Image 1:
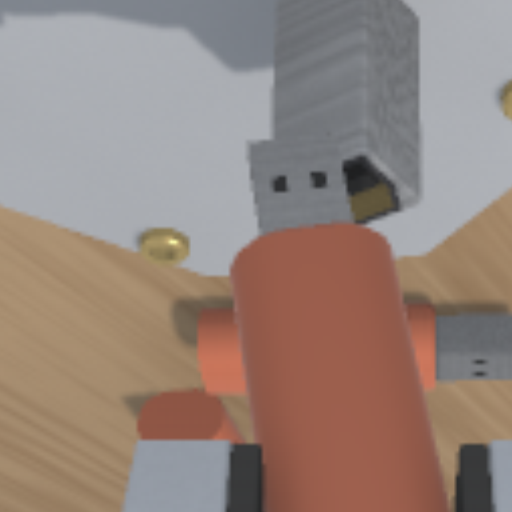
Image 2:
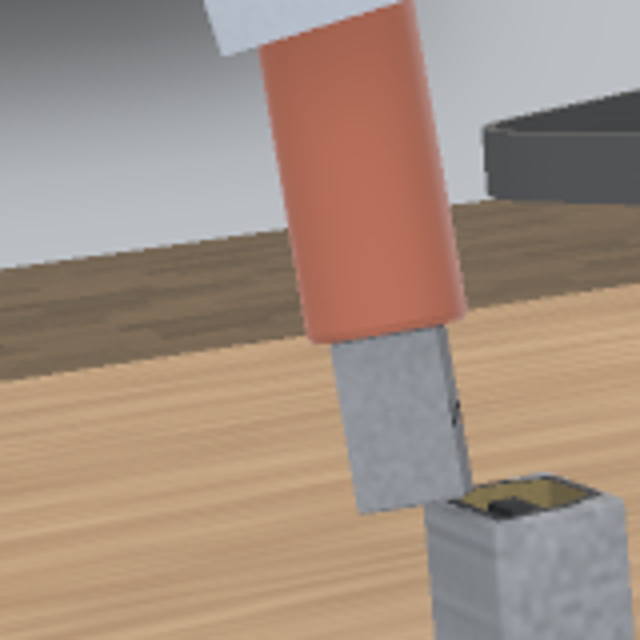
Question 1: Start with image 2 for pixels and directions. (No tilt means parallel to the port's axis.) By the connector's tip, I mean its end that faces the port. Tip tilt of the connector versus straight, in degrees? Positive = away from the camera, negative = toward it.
-10°
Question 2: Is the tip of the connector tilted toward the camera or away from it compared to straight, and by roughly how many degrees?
Toward the camera, 10°
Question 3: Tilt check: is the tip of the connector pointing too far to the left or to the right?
right
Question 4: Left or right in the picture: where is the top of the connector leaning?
Left
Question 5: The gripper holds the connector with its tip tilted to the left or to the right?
The tip is tilted to the right.
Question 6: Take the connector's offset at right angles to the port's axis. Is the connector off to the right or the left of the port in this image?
The left
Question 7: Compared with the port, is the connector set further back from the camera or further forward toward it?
Further forward
